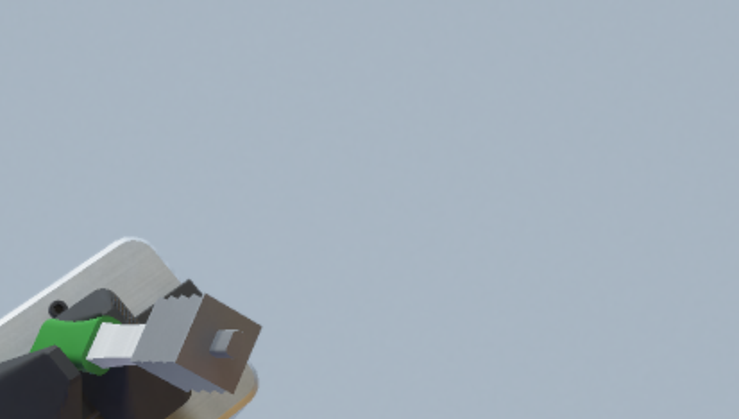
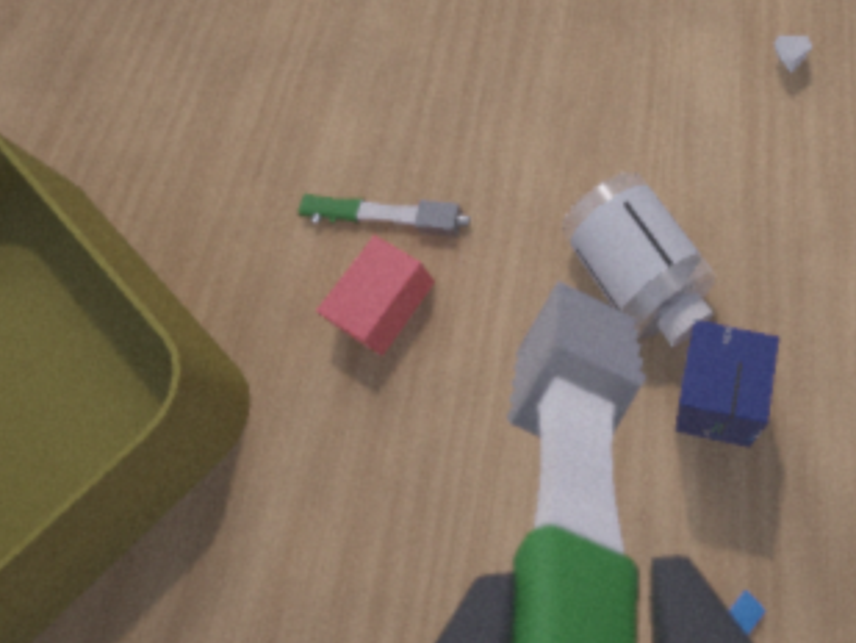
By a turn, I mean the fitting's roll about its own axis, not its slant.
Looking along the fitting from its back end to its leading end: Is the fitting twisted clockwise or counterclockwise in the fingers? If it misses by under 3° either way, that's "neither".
Clockwise

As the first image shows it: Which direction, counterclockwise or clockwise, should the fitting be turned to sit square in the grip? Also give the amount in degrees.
Clockwise, 31°

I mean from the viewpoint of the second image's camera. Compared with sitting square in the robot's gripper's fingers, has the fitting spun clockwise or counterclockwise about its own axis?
Clockwise

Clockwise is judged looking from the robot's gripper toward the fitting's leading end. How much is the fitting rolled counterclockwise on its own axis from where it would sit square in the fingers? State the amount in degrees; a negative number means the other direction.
-31
